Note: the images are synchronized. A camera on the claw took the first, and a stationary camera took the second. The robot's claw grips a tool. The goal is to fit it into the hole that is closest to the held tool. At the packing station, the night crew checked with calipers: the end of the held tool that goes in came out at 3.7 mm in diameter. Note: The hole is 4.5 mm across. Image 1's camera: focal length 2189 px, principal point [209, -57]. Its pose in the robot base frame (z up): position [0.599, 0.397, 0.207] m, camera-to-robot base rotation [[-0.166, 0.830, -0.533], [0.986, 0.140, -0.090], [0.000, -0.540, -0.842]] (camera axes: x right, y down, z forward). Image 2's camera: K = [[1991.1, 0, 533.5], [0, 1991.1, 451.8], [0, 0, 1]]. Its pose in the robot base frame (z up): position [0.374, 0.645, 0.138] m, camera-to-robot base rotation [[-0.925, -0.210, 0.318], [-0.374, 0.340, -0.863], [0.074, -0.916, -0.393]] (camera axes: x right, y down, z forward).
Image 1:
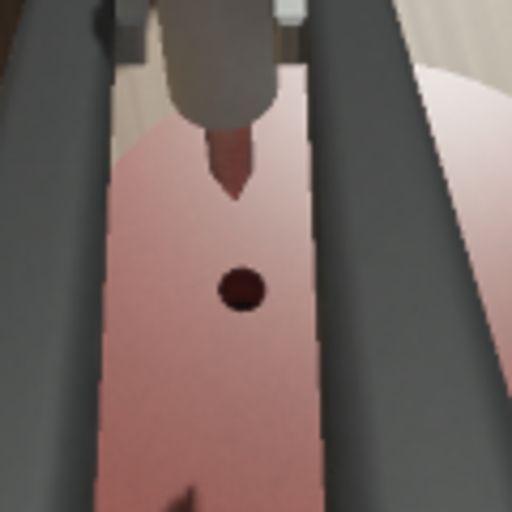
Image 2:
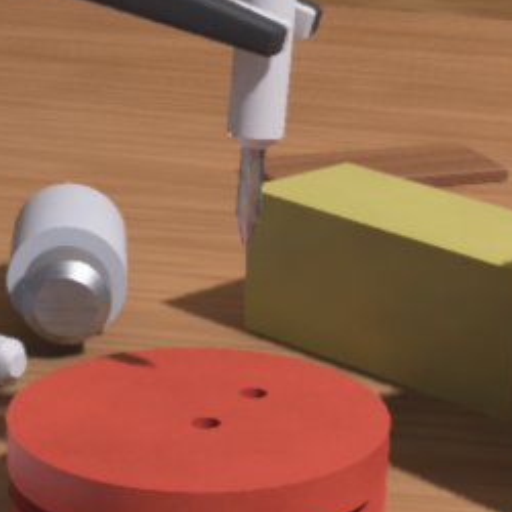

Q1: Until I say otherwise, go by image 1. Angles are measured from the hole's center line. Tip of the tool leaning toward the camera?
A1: Yes
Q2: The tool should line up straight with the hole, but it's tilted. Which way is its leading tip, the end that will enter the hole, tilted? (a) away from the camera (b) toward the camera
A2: b
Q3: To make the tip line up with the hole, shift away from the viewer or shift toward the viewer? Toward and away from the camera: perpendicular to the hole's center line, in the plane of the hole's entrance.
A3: Away
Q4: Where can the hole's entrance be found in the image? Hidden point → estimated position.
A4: [242, 289]
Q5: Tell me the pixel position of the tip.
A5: [235, 198]
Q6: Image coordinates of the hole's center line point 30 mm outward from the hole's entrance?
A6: [246, 139]
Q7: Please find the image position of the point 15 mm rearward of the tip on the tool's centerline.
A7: [225, 103]
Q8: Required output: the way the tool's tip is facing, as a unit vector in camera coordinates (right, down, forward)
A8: [0.06, 0.58, 0.81]
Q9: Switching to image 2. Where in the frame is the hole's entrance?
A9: [253, 393]
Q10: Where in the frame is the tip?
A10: [244, 247]
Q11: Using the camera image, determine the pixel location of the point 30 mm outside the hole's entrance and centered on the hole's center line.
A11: [256, 210]
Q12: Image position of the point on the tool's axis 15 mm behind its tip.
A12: [253, 152]
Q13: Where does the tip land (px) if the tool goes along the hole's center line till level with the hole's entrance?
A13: [242, 389]
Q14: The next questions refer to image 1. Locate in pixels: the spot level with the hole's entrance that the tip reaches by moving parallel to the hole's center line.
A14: [232, 311]
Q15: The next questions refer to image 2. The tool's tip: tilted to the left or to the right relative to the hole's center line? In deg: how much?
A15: Left, 4°
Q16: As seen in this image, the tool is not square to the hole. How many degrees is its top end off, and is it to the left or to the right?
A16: 4 degrees, to the right
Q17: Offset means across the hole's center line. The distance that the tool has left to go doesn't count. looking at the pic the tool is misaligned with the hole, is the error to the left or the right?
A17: to the left
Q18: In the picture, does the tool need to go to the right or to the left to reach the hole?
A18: It needs to go to the right.
